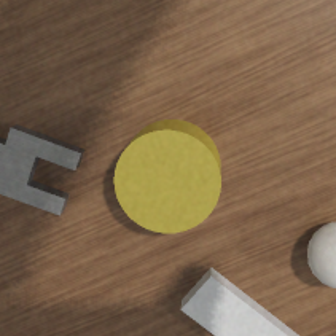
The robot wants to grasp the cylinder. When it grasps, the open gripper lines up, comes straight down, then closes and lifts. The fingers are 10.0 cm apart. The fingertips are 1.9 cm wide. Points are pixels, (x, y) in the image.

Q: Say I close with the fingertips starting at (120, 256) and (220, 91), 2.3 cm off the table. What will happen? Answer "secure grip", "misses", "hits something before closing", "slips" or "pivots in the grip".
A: secure grip
